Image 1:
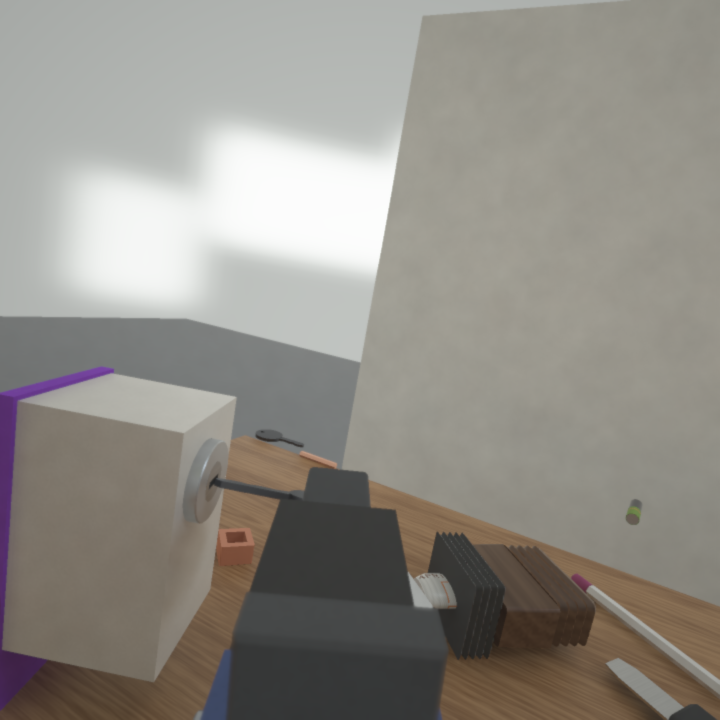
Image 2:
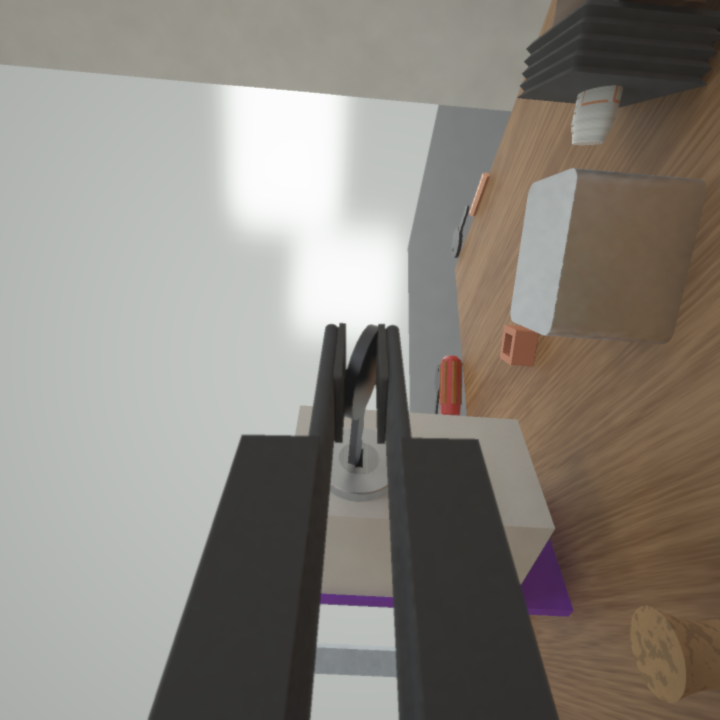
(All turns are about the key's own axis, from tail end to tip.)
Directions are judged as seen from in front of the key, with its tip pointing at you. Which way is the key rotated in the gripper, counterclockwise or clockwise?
Counterclockwise
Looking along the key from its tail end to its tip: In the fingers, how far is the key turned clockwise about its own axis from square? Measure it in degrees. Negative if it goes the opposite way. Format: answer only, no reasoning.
19
